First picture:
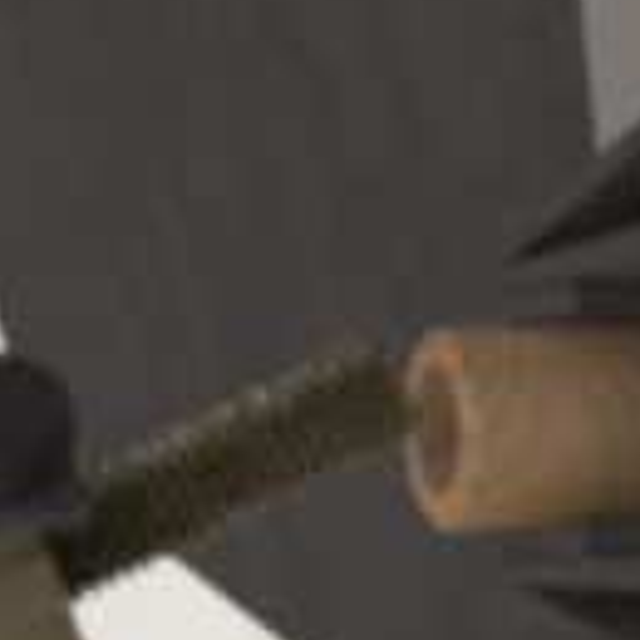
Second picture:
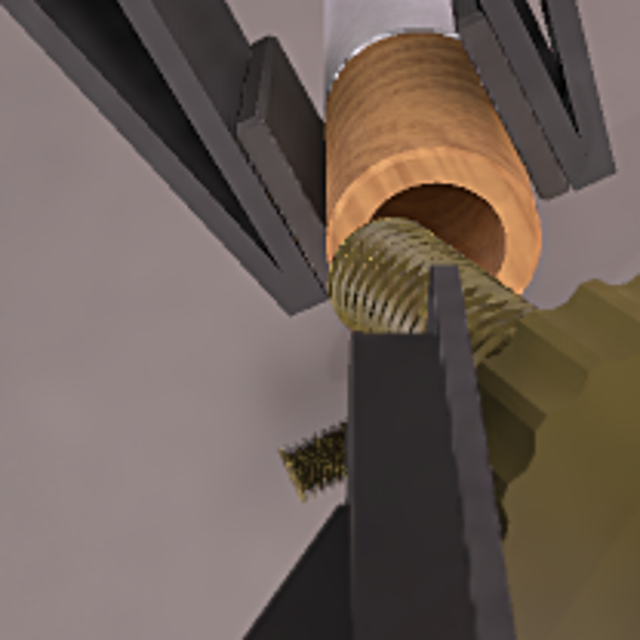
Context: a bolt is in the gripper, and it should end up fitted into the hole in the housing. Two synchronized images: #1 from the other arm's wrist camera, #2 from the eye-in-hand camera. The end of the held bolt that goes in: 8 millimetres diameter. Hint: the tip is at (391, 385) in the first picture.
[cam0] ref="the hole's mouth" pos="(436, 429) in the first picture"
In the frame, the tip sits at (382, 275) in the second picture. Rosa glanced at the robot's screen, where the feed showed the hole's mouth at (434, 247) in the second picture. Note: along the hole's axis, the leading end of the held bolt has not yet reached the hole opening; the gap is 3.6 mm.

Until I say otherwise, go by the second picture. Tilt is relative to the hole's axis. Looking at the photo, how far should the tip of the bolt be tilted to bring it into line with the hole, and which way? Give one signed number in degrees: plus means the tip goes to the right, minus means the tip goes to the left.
22°

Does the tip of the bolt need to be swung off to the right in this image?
Yes.

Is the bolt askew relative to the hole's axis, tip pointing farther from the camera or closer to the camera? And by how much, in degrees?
farther, 7 degrees

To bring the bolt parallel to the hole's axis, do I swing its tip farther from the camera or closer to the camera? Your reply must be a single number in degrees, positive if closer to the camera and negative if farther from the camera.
7

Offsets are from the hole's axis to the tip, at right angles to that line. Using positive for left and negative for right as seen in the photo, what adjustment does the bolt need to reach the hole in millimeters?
-3.4 mm

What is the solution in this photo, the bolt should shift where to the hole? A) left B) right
B
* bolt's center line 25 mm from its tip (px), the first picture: (67, 545)
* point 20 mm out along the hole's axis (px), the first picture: (155, 441)
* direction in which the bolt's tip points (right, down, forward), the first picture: [0.88, -0.44, 0.18]
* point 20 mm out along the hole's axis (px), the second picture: (457, 426)
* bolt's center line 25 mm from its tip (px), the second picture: (584, 437)
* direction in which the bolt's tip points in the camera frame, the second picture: [-0.36, -0.28, 0.89]
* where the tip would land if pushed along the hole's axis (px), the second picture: (380, 247)
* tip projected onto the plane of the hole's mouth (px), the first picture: (441, 384)

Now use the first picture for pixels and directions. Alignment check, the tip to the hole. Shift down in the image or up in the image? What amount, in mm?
down, 3.1 mm

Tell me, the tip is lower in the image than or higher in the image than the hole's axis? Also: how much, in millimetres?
higher, 3.1 mm

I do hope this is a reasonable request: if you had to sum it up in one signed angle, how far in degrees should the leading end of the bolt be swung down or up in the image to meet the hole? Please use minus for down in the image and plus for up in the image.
-23°

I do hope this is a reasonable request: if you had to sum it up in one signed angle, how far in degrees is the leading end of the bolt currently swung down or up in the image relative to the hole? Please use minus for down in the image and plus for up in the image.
+23°
